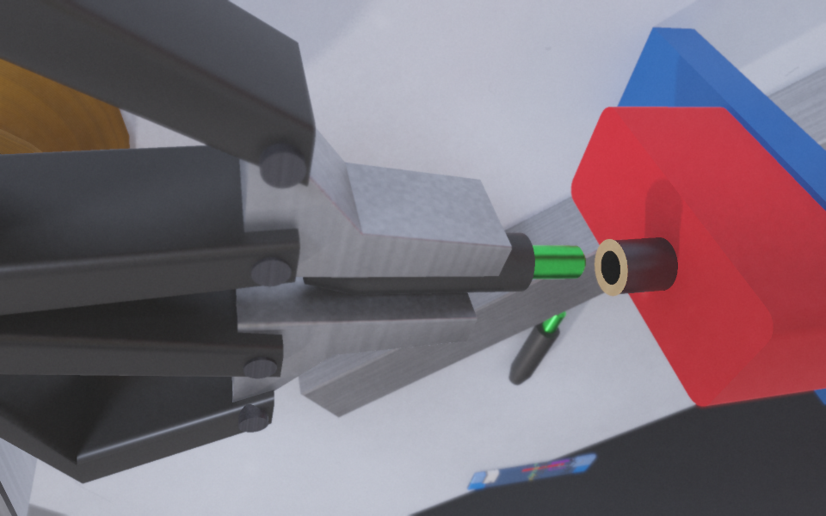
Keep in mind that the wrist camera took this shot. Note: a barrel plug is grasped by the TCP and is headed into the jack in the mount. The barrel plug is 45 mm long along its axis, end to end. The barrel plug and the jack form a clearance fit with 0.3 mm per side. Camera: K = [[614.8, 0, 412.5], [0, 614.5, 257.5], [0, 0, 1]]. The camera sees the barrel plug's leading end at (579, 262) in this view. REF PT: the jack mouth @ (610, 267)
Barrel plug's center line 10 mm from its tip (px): (525, 262)
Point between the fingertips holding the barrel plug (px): (472, 262)
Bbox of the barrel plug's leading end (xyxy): [572, 250, 586, 273]
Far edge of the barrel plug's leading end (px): (572, 262)
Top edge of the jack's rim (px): (609, 250)
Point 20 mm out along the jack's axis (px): (504, 275)
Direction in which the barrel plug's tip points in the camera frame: [0.95, 0.00, 0.33]
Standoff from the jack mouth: 8.2 mm
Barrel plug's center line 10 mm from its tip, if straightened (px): (523, 265)
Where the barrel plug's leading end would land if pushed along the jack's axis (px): (622, 258)

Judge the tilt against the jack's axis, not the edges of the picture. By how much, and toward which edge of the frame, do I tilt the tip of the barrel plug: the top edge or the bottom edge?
3° toward the top edge

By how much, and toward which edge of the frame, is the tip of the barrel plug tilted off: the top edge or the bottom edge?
3° toward the bottom edge

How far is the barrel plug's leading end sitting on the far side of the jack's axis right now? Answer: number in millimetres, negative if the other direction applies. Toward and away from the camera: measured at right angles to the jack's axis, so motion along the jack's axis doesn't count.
-3.8

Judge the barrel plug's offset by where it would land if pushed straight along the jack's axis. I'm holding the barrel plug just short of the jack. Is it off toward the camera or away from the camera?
It's off toward the camera.

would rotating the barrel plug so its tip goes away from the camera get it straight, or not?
no
